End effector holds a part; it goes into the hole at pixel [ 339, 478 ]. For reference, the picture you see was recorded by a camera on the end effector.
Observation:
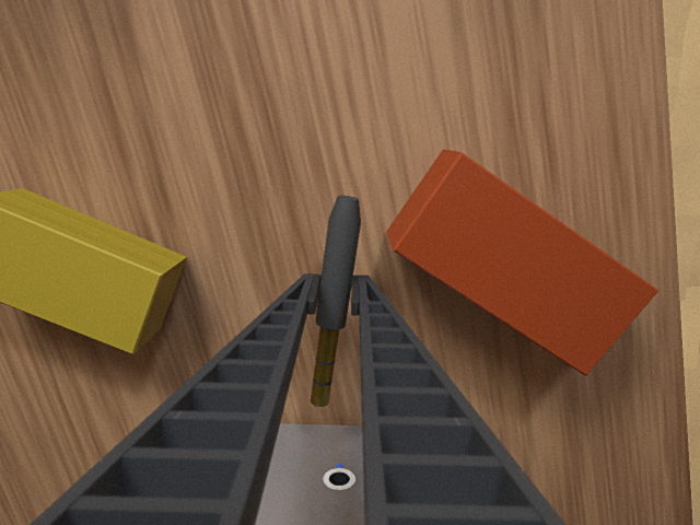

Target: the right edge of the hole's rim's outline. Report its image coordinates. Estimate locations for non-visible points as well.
[349, 478]
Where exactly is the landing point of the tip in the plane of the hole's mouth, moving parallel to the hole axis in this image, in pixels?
[318, 455]
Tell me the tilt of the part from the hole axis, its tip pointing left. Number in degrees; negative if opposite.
7
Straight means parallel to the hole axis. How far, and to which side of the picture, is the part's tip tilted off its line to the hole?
7° to the left
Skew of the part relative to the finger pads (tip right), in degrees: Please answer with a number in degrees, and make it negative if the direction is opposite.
-7
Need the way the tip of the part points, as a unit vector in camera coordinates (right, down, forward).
[-0.14, 0.95, 0.29]
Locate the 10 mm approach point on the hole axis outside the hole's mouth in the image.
[339, 451]
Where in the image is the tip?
[319, 403]
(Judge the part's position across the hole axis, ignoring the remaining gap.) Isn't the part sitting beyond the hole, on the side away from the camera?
Yes
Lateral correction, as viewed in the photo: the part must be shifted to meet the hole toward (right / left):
Right
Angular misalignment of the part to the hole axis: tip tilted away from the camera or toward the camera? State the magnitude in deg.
Away, 3°
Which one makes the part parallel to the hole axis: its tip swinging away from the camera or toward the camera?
Toward
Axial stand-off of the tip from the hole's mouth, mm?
20 mm
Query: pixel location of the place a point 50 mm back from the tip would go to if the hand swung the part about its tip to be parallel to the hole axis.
[320, 260]
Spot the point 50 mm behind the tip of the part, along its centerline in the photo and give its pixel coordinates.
[338, 264]
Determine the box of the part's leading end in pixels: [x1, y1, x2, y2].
[312, 400, 325, 407]
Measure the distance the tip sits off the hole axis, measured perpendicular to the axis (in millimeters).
14 mm
